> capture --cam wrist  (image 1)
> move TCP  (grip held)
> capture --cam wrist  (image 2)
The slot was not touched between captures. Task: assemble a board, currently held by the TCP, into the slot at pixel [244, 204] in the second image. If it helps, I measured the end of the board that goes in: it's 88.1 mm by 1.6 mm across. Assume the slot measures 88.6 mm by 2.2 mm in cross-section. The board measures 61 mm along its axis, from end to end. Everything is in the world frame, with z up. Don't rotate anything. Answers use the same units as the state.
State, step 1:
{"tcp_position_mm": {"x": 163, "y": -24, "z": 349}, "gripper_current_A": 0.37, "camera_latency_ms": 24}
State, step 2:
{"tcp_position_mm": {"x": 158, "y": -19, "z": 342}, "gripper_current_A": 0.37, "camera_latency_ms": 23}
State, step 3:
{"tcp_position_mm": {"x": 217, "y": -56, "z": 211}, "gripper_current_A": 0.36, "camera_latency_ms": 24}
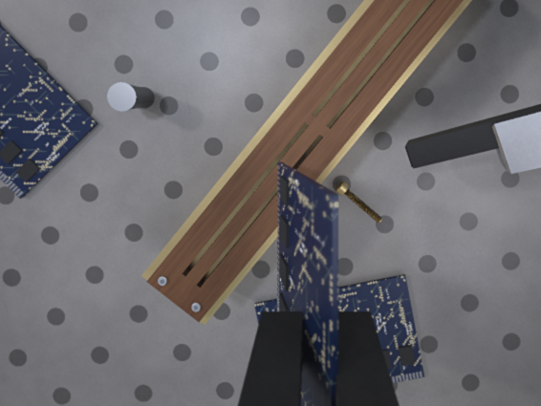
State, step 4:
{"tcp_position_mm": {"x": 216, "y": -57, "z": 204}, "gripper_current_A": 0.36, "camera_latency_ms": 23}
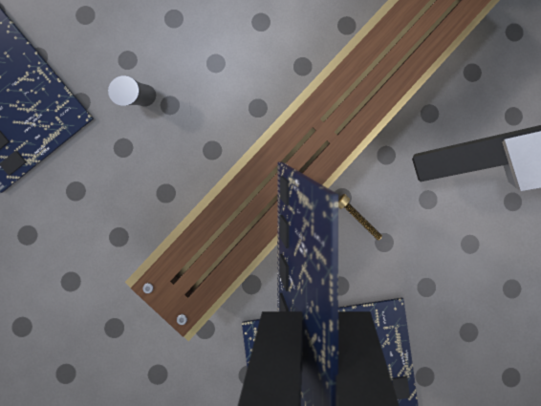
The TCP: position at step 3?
{"x": 217, "y": -56, "z": 211}
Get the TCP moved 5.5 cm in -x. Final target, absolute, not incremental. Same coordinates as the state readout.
{"x": 161, "y": -57, "z": 204}
